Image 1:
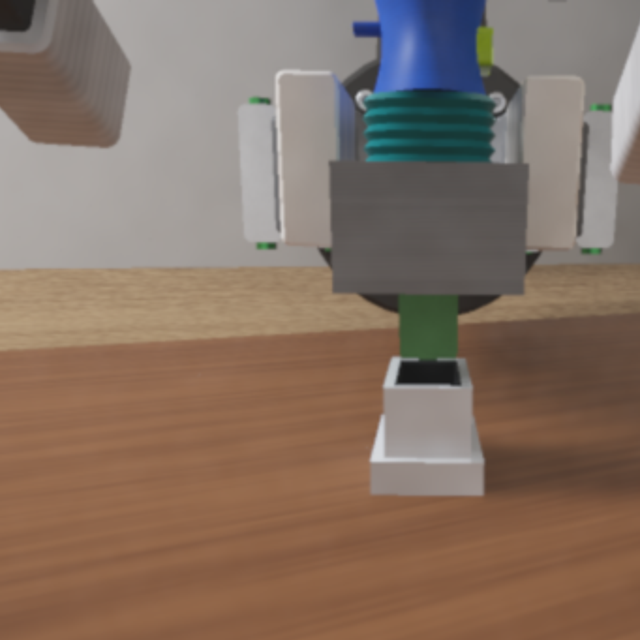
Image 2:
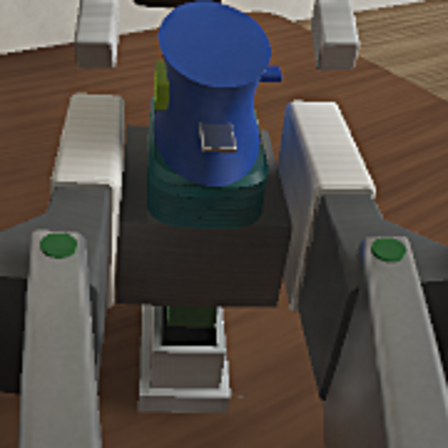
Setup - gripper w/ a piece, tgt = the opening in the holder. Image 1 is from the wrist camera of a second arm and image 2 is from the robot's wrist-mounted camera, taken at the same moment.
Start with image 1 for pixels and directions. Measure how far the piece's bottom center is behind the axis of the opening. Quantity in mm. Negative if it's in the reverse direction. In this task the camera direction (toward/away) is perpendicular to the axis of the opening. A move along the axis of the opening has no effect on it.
0
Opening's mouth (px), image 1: (428, 371)
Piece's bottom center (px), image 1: (428, 348)
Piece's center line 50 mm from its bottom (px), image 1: (430, 25)
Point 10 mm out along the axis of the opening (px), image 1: (429, 313)
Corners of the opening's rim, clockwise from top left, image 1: (403, 359), (454, 360), (458, 385), (398, 384)
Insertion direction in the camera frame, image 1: [-0.02, 0.96, 0.28]
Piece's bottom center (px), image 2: (189, 289)
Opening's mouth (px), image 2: (187, 303)
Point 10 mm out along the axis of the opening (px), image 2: (191, 268)
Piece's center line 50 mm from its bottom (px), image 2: (211, 67)
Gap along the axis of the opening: 4 mm
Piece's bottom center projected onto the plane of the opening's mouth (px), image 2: (187, 303)
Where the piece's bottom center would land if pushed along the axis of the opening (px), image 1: (428, 371)
